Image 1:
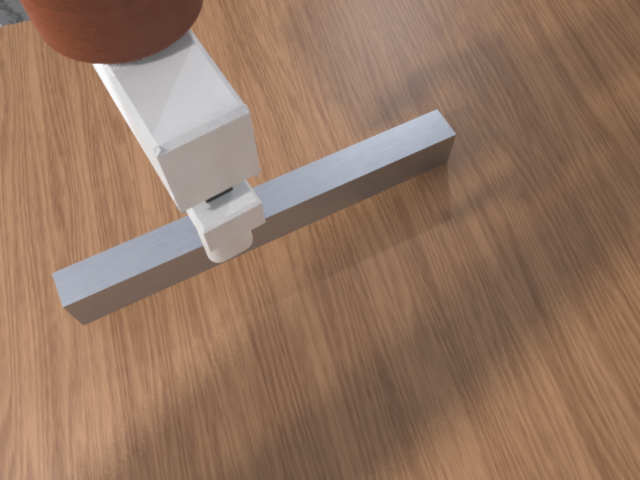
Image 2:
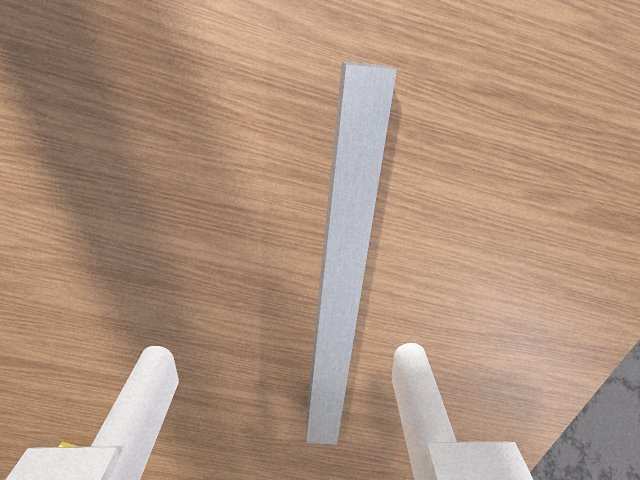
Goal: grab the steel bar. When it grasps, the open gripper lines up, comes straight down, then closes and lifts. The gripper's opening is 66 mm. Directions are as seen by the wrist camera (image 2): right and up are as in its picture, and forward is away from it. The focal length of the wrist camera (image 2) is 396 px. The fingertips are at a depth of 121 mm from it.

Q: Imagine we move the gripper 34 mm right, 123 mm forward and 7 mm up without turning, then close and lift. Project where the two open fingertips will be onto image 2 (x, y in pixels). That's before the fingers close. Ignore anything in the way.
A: (303, 290) and (410, 289)

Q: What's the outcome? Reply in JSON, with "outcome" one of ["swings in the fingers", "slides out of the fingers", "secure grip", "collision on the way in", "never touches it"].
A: {"outcome": "secure grip"}

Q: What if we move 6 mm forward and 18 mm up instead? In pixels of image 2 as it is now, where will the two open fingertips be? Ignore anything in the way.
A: (184, 303) and (388, 301)
